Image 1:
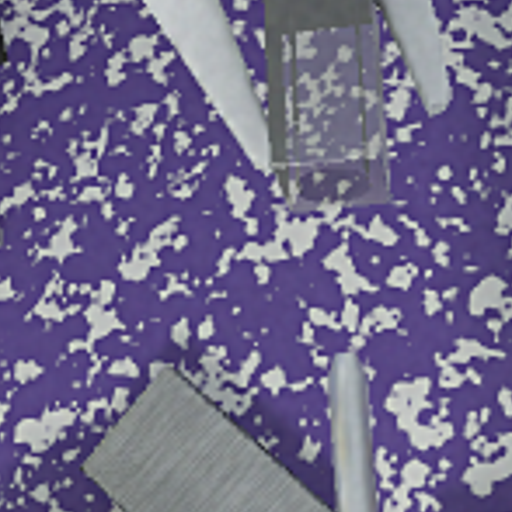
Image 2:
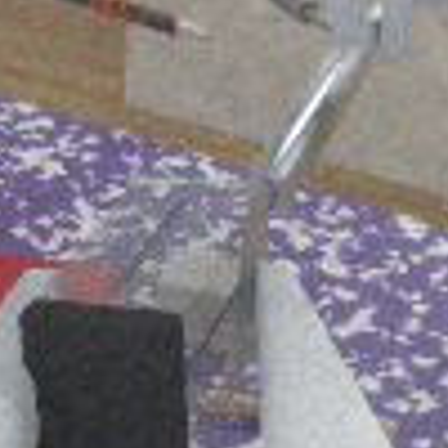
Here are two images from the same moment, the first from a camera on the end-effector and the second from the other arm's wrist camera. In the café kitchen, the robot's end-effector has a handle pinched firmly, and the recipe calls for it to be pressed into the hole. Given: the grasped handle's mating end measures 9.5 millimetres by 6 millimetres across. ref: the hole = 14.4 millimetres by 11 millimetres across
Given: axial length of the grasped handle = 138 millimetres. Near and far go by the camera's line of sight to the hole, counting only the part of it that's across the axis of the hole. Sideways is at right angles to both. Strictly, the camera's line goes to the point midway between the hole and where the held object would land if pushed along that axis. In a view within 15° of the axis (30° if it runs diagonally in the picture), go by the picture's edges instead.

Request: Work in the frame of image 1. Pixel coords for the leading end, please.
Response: [346, 357]

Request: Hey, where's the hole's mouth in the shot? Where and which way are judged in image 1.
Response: [333, 186]

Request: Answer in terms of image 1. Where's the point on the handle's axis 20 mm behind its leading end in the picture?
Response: [355, 480]

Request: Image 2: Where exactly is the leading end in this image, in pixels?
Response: [265, 195]

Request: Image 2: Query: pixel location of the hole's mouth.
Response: [207, 246]

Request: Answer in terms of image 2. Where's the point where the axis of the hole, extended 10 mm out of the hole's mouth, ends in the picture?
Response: [228, 215]

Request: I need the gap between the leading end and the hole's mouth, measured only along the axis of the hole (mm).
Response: 27.7 mm

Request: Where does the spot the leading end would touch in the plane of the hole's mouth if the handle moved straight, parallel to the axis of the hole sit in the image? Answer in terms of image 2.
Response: [211, 279]

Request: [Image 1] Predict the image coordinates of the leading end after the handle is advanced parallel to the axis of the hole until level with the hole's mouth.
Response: [335, 197]

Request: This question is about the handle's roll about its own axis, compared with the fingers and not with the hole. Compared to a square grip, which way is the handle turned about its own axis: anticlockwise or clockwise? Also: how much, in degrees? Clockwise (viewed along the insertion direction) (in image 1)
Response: 0 degrees

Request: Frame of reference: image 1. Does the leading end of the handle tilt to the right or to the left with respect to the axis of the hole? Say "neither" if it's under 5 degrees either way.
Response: neither

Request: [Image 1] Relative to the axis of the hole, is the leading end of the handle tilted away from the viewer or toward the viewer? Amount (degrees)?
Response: 0 degrees

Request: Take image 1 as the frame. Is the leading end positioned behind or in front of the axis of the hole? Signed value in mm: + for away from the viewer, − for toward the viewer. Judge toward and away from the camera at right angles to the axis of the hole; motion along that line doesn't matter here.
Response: 4.6
